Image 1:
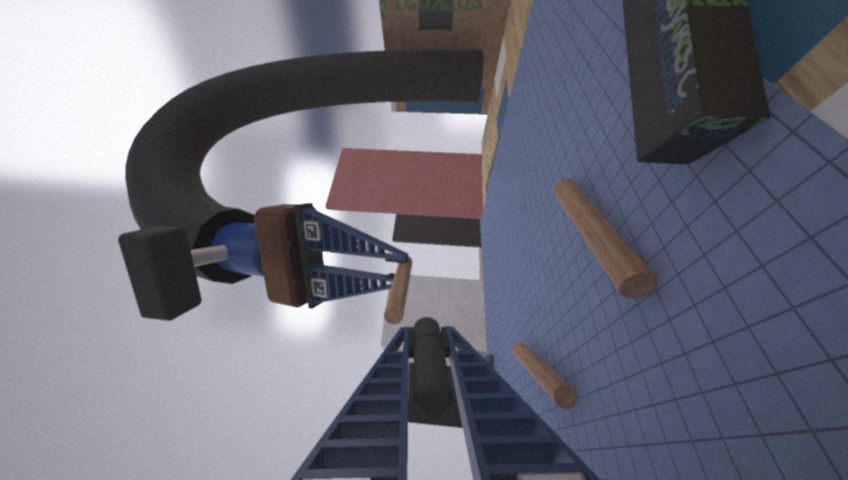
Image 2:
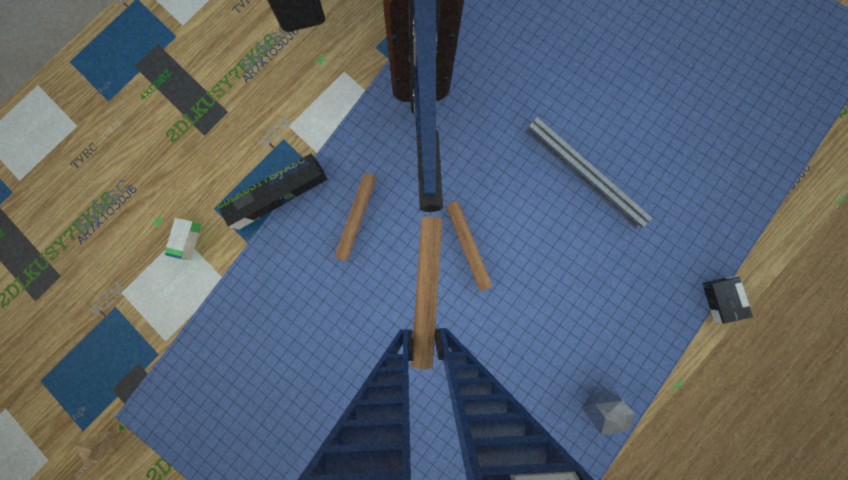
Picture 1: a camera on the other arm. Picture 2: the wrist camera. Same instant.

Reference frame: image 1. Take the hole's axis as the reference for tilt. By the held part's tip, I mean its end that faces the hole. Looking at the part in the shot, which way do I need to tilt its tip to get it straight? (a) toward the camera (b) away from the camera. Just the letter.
a
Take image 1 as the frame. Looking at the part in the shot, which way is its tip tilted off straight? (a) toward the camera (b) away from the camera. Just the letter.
b
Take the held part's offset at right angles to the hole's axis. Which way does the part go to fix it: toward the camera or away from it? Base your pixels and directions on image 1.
Away from the camera, 1 mm.
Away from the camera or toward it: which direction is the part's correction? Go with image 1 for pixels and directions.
Away from the camera.
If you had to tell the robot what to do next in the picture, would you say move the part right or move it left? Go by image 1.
I'd say move it right.
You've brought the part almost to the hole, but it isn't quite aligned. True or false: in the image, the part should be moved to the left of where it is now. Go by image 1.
False
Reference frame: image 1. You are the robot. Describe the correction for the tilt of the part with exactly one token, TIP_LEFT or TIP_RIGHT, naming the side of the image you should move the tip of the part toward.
TIP_RIGHT
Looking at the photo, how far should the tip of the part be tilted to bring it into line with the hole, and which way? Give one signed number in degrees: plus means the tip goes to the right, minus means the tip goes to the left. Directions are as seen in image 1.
5°
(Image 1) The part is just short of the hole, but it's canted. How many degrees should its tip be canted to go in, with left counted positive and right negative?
-5°
